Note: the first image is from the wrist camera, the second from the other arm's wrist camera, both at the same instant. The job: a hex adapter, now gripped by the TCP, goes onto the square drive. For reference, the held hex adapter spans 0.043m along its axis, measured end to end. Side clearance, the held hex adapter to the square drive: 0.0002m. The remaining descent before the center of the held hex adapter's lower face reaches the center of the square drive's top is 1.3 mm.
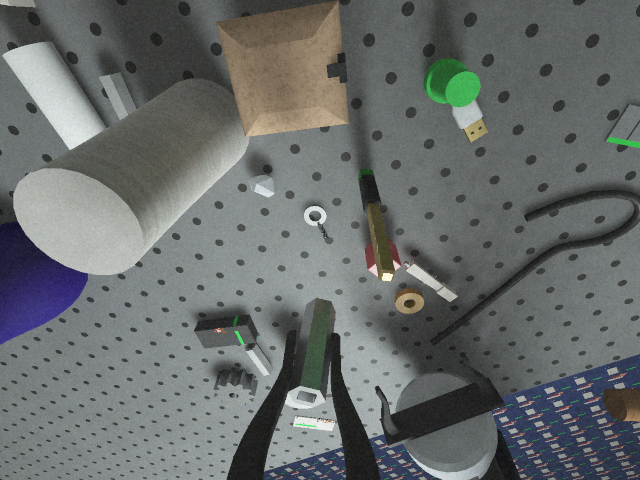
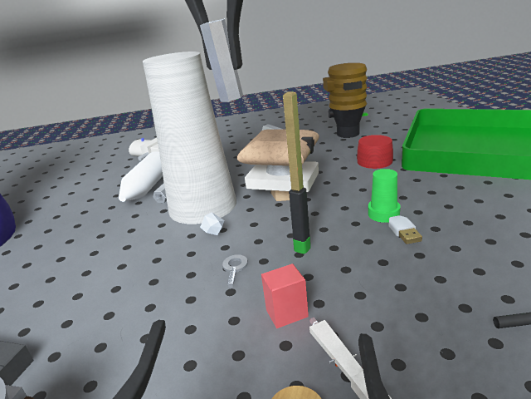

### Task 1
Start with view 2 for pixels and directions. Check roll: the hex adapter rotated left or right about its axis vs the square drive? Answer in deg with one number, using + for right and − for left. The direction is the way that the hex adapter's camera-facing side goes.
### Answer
-6
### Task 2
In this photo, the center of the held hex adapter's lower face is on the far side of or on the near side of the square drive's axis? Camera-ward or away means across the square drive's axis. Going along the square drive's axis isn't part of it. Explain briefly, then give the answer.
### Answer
View 2: leading end at (232, 98), square drive at (289, 92)
View 1: leading end at (321, 307), square drive at (387, 277)
Let g be the gap along the axis, d the offset away from view 2's camera, and s the offset to the right in view 2
s ≈ -34.7 mm
In view 2 it looks 0.2 mm out along the axis: 0.97 g + 0.23 d + 0.02 s = 0.2
In view 1 it looks 8.7 mm out along the axis: 0.66 g - 0.73 d - 0.19 s = 8.7
Solving: g = 1.3 mm, d = -1.7 mm
Final answer: near side
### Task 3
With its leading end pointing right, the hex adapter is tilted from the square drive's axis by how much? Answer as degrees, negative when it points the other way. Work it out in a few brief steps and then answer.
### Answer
Leading end at (232, 98)
30 mm back along its center line: (218, 46)
If it were straight, that would be at (224, 45)
The difference has a component of 5.5 px left
At about 1.78 px/mm, that's 5.5 / 1.78 = 3.1 mm
Its rear end leans asin(3.1 / 30) = 6° that way, so its leading end points right
Final answer: 6
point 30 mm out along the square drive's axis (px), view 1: (398, 330)
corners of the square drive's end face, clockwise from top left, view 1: (382, 271), (394, 273), (391, 282), (380, 280)
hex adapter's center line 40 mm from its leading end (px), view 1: (307, 389)
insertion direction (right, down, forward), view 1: [0.04, -0.53, 0.85]
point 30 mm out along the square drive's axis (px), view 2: (285, 39)
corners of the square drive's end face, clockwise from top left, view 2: (283, 93), (288, 91), (295, 91), (291, 94)
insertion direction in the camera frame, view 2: [0.11, 0.88, 0.47]
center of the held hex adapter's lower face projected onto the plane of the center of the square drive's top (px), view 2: (232, 100)
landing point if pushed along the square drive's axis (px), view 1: (321, 305)
